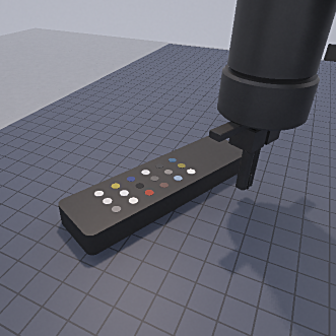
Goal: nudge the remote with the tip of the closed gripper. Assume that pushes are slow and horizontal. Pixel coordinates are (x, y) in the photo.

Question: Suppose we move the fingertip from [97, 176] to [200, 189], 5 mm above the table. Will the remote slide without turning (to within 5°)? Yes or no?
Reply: Yes

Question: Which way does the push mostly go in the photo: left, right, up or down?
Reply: right
